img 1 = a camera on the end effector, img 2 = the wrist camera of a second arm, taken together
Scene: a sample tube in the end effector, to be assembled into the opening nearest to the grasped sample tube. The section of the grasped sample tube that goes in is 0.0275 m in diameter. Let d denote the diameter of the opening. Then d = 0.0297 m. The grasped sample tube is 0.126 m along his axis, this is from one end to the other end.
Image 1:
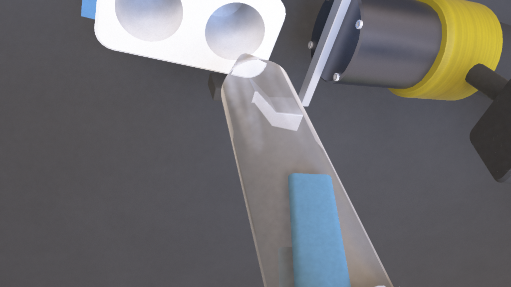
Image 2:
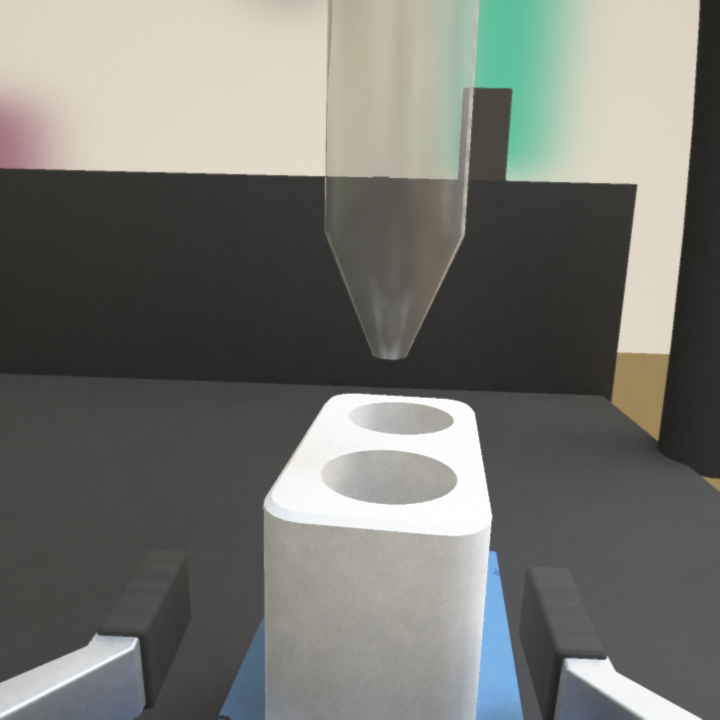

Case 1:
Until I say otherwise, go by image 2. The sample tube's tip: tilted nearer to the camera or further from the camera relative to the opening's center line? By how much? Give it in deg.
0°
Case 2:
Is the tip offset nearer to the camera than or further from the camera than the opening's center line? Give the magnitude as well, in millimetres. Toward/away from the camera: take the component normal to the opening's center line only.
0 mm
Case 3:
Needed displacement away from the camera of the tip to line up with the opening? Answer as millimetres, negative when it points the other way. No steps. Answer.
0
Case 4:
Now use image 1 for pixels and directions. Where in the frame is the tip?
(244, 60)
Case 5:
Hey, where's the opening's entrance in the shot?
(235, 32)
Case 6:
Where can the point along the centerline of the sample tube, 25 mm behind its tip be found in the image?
(256, 91)
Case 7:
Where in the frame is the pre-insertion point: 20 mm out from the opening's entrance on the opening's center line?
(242, 51)
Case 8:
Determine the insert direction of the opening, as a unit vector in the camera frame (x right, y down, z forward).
[-0.19, -0.65, 0.74]
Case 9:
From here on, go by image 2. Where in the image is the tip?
(389, 355)
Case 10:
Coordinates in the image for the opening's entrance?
(388, 474)
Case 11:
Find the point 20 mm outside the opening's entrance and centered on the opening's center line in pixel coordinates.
(392, 385)
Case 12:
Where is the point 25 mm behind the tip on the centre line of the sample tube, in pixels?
(394, 232)
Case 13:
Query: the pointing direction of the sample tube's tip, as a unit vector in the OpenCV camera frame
[-0.03, 0.97, 0.23]
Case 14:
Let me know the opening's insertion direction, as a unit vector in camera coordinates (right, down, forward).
[-0.03, 0.97, 0.22]
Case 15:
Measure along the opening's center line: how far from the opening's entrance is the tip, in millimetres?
26 mm
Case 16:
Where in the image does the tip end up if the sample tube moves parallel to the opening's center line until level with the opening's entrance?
(385, 475)
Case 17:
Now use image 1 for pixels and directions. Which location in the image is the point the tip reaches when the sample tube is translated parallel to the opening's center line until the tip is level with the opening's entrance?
(235, 34)
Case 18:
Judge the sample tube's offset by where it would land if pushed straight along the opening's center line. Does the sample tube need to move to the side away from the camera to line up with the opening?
No
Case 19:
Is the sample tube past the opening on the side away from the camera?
Yes
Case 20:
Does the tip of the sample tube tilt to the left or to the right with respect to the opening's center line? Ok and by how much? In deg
0°
